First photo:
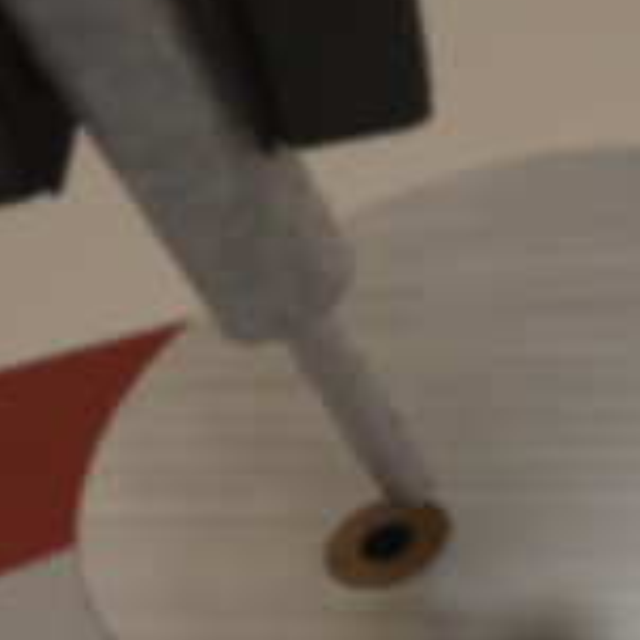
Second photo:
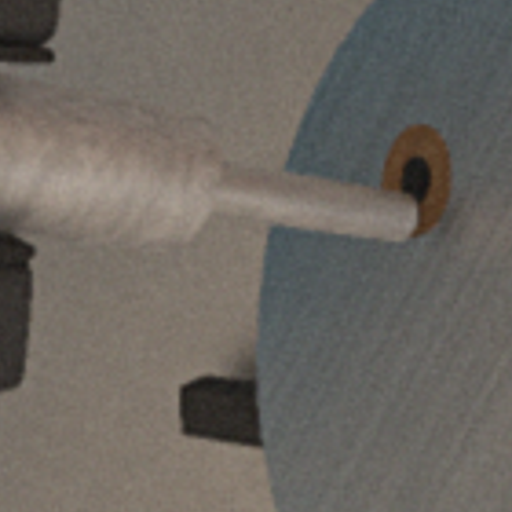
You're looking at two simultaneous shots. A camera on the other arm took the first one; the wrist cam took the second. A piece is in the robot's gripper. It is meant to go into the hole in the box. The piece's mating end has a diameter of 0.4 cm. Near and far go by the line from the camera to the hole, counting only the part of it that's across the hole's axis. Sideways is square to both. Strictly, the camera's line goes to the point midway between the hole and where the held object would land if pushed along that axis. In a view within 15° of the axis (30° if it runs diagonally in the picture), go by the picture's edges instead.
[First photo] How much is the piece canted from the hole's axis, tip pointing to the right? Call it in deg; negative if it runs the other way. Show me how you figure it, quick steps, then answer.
Tip at (415, 496)
30 mm back along its center line: (179, 116)
If it were straight, that would be at (233, 91)
The difference has a component of 60.6 px to the left
At about 17.42 px/mm, that's 60.6 / 17.42 = 3.5 mm
Its tail end leans asin(3.5 / 30) = 7° that way, so its tip points to the right
Final answer: +7
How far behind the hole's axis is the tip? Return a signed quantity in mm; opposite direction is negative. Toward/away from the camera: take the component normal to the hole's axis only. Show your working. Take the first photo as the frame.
The first photo: tip at (415, 496), hole at (387, 542)
The second photo: tip at (408, 218), hole at (416, 180)
Let g be the gap along the axis, d the offset away from the first photo's camera, and s the offset to the right in the first photo
s ≈ 3.3 mm
In the first photo it looks 2.1 mm out along the axis: 0.8 g + 0.61 d - 0.01 s = 2.1
In the second photo it looks 0.3 mm out along the axis: 0.83 g - 0.56 d - 0.01 s = 0.3
Solving: g = 1.5 mm, d = 1.6 mm
Final answer: +1.6
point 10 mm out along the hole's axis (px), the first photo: (334, 431)
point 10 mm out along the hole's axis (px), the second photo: (300, 173)
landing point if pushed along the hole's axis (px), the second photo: (424, 219)
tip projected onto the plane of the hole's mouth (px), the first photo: (422, 511)
